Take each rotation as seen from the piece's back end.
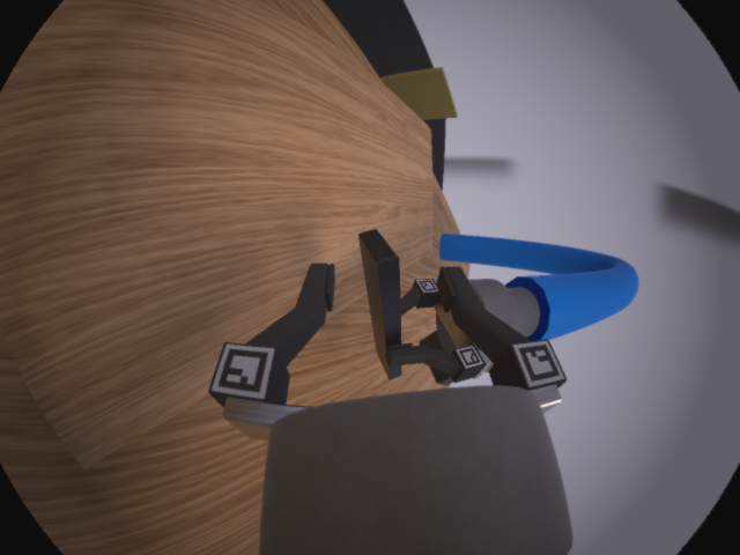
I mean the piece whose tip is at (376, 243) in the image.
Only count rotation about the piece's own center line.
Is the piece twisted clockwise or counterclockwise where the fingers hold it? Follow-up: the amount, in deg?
Clockwise, 5°
